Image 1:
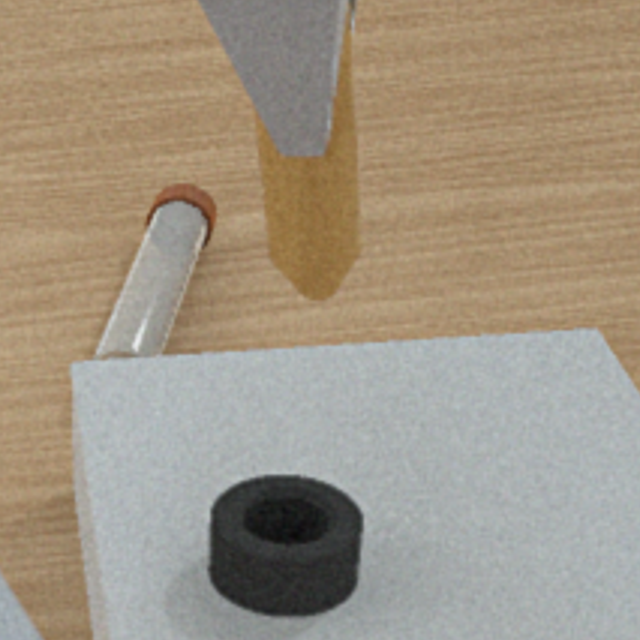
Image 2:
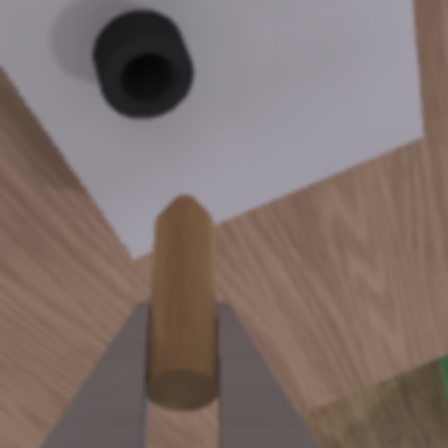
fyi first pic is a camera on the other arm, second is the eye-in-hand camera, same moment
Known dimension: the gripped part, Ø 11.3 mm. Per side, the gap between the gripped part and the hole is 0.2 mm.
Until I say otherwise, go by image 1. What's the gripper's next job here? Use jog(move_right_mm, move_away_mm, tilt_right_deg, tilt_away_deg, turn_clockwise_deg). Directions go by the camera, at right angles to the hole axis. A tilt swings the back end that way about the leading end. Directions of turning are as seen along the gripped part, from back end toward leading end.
jog(-2.2, 0.4, 7, 13, 0)
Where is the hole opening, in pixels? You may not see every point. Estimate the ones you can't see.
(286, 514)
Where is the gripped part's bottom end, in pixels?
(318, 289)
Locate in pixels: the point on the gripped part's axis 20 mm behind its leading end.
(308, 162)
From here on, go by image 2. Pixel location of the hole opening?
(147, 80)
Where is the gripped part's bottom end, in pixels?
(184, 203)
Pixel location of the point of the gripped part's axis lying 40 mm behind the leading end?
(182, 369)
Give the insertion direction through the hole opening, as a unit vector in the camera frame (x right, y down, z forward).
[-0.23, -0.80, 0.55]
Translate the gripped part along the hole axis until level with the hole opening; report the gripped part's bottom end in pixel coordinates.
(148, 89)
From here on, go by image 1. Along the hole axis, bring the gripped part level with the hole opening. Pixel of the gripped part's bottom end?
(302, 517)
